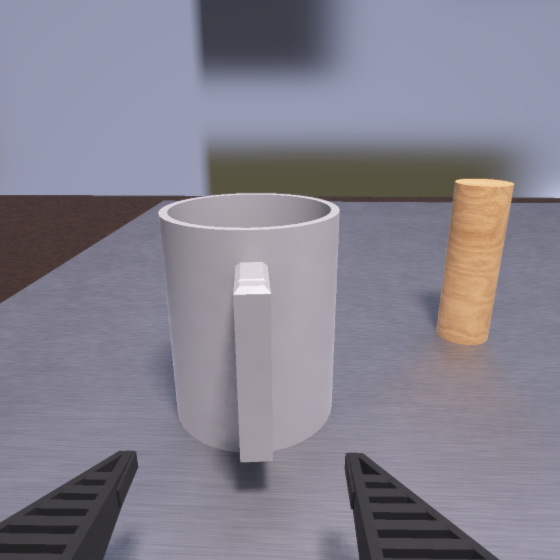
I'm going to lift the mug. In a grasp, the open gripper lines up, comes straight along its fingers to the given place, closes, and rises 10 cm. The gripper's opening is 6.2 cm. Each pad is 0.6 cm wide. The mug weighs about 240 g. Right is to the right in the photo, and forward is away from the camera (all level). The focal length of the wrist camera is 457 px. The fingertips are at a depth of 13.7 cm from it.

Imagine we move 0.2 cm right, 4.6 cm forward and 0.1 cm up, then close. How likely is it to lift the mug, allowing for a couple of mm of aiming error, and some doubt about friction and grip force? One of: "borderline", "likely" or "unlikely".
likely

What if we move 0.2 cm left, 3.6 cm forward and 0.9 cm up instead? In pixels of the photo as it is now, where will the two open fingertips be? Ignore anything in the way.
(158, 368) and (328, 369)
